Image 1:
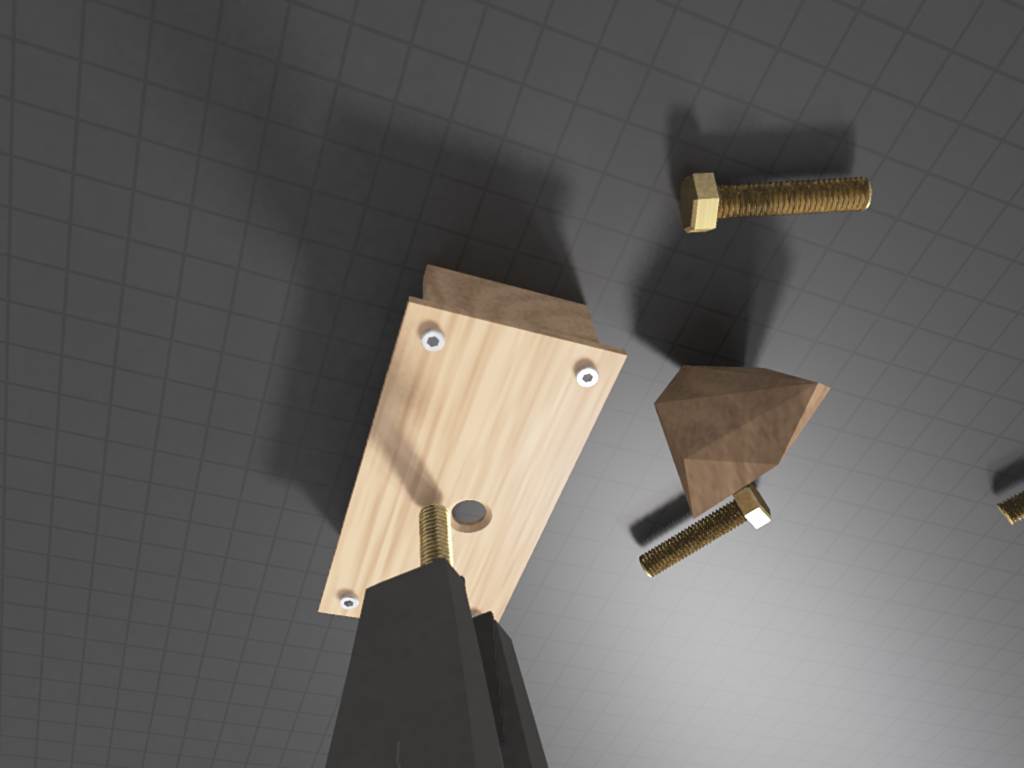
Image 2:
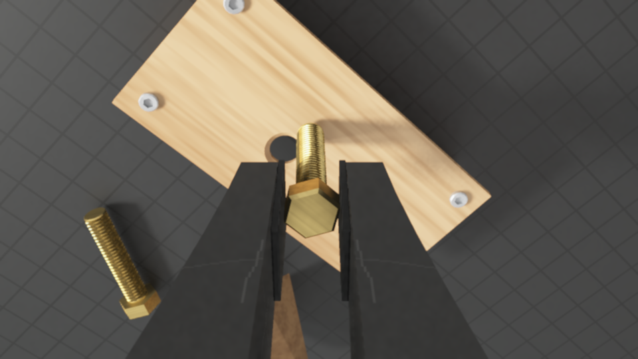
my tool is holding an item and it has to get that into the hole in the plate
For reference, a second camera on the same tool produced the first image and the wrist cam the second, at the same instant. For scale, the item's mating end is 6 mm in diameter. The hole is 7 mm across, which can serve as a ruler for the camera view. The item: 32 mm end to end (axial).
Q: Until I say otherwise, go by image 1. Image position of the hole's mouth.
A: (469, 516)
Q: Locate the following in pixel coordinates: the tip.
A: (434, 513)
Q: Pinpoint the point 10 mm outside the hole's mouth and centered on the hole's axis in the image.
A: (471, 554)
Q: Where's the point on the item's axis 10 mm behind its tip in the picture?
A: (435, 553)
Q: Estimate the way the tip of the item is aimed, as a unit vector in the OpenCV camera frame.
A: [-0.11, -0.59, 0.80]
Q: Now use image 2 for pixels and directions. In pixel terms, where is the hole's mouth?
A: (285, 151)
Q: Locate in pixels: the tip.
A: (310, 134)
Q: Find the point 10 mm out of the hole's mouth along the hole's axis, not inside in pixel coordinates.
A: (285, 173)
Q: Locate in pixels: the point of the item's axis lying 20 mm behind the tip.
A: (311, 181)
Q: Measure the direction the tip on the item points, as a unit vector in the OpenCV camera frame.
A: [-0.02, -0.50, 0.86]
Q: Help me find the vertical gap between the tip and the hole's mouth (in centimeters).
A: 0.18
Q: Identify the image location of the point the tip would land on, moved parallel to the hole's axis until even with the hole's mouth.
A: (310, 130)
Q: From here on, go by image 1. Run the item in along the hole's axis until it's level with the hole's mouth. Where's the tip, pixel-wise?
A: (434, 507)
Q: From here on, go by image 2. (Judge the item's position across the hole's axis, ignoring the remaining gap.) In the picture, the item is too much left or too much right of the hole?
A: Too much right
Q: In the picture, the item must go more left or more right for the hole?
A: More left
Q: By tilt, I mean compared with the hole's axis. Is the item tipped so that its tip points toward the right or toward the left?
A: Its tip points toward the right.
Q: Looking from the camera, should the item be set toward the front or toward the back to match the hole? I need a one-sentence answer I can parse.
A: It should be set toward the back.
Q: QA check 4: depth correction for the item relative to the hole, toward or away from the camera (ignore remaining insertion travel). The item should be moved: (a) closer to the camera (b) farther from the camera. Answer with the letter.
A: b
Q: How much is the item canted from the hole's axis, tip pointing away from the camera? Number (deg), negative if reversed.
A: -1
